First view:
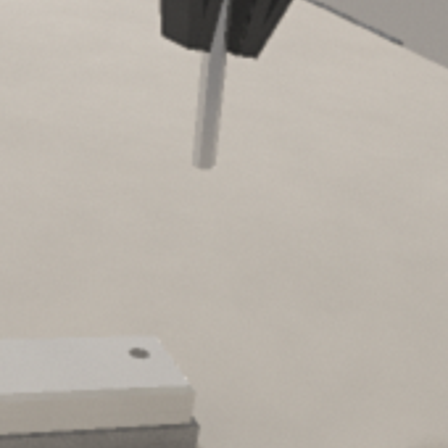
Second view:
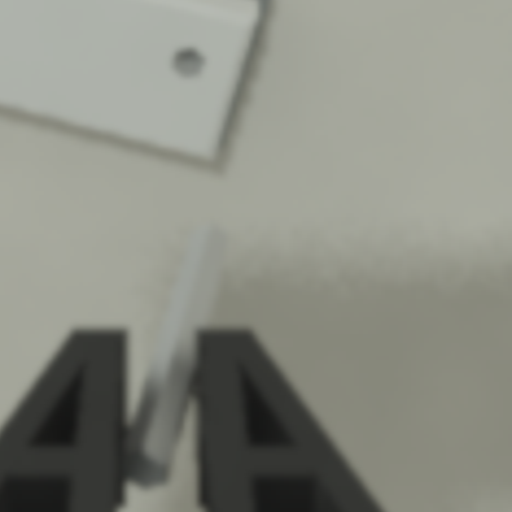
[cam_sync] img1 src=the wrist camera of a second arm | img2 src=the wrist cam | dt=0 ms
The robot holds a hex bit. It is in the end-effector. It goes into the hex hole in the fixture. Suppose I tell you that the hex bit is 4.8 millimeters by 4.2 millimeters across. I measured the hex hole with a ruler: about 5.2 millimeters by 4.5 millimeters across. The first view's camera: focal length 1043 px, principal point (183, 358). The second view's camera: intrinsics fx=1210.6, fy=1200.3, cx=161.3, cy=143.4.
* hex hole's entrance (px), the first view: (139, 353)
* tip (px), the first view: (203, 166)
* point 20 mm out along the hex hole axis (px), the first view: (153, 269)
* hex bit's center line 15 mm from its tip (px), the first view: (210, 91)
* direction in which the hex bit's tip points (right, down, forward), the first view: [-0.08, 0.86, 0.50]
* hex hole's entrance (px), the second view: (188, 63)
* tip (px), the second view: (211, 240)
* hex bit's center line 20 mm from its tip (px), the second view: (181, 340)
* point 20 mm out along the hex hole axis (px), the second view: (177, 123)
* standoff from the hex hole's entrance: 43.4 mm
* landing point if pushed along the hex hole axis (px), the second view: (226, 83)
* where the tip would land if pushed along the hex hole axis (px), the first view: (168, 356)
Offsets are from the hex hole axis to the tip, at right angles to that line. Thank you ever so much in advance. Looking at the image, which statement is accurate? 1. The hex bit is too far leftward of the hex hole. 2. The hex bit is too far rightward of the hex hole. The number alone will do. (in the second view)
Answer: 2
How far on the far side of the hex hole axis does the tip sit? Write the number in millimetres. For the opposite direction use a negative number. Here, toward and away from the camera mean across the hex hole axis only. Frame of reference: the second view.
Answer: 2.5
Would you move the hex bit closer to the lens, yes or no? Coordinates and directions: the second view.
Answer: Yes
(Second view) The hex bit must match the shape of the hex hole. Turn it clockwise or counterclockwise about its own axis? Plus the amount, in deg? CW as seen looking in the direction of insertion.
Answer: Unclear from this view: probably between 23 degrees clockwise and 12 degrees counterclockwise. A closer look or another angle would help.
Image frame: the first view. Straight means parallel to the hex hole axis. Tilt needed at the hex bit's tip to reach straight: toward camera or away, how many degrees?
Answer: Toward, 2°
